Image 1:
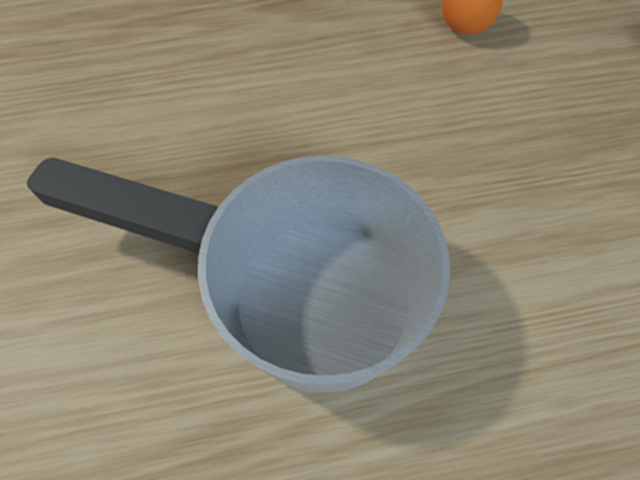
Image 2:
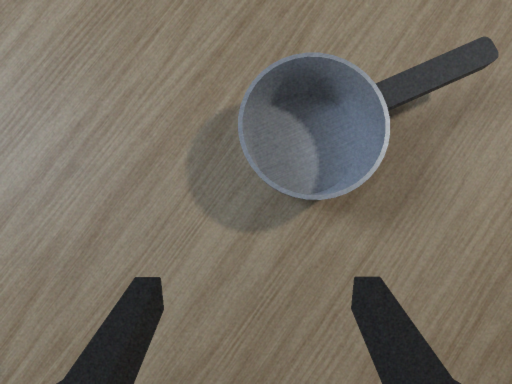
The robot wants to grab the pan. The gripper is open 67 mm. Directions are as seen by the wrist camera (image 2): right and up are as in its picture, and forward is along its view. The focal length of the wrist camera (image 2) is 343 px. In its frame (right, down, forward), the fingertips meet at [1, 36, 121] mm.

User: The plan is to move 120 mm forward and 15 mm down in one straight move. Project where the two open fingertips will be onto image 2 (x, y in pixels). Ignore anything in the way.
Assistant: [209, 264] and [304, 264]

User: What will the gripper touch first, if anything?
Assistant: Nothing

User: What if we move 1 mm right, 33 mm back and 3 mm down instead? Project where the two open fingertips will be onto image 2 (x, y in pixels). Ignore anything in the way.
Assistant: [132, 342] and [393, 342]
